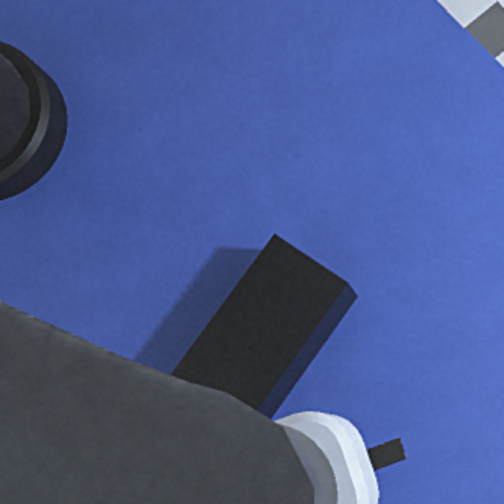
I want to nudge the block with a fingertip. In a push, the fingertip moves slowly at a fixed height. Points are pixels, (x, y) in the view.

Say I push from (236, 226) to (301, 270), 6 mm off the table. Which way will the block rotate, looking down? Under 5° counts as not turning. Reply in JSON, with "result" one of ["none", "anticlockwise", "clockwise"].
{"result": "clockwise"}

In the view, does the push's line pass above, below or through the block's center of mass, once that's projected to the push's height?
Above it

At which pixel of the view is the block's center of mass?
(266, 337)

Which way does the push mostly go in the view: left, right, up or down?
right
